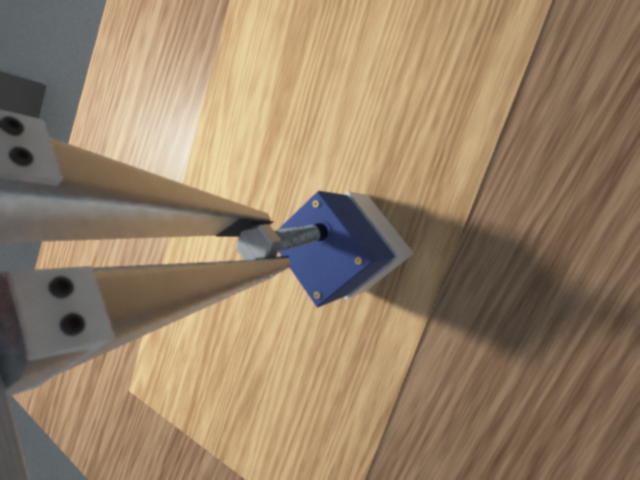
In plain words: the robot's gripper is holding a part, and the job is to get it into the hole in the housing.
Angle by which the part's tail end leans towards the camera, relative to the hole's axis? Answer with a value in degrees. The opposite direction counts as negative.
5

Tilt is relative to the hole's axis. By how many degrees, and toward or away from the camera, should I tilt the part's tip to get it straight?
5 degrees, toward the camera.

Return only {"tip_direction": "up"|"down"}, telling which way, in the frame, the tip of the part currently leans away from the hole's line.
{"tip_direction": "up"}

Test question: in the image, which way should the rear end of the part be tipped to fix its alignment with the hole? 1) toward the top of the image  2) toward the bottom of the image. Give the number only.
1

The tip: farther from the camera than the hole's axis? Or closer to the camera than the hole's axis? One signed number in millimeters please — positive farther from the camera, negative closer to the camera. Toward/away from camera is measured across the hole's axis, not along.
1.8

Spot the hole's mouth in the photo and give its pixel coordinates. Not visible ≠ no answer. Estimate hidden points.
(319, 232)

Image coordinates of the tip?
(312, 234)

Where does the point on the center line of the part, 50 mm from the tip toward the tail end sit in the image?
(269, 242)

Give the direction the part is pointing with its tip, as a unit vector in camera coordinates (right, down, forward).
[0.37, -0.08, 0.93]

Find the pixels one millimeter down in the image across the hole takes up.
1.8

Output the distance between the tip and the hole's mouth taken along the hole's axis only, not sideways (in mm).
6.2 mm

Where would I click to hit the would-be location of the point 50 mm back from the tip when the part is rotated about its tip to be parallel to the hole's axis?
(260, 236)

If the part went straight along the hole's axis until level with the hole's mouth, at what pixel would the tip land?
(317, 233)

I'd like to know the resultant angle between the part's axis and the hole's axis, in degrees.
6 deg
